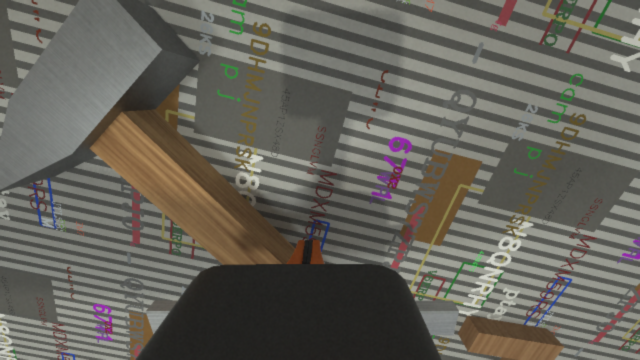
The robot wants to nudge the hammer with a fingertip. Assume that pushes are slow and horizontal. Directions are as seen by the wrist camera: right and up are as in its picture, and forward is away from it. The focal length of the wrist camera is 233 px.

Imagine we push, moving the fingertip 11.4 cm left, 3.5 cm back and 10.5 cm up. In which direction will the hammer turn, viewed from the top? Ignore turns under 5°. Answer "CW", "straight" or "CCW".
CCW
